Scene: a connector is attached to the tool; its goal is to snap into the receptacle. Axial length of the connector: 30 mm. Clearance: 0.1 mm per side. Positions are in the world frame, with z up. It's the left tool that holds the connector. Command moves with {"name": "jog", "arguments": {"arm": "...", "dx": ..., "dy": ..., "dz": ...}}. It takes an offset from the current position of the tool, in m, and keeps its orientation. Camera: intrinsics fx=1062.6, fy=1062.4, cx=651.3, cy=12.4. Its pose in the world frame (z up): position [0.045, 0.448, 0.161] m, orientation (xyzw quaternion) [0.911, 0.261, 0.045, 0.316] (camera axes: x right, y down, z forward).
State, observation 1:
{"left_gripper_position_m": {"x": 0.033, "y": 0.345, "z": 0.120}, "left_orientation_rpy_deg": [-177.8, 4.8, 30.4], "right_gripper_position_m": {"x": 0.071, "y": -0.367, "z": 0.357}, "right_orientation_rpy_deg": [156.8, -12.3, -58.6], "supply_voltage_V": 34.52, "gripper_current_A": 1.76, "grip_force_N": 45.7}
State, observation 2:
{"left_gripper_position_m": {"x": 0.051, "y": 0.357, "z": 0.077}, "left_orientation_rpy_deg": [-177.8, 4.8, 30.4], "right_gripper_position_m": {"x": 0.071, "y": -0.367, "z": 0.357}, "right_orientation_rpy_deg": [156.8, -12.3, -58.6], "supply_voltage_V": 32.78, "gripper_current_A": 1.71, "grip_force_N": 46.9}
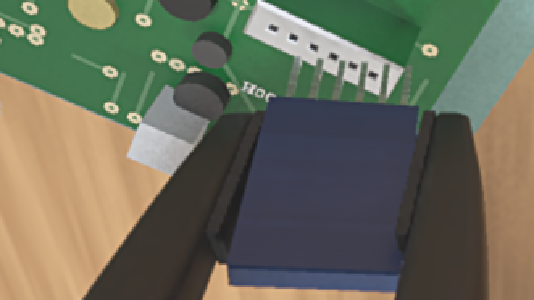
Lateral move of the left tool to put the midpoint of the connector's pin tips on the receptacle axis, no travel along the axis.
{"name": "jog", "arguments": {"arm": "left", "dx": -0.004, "dy": -0.002, "dz": 0.000}}
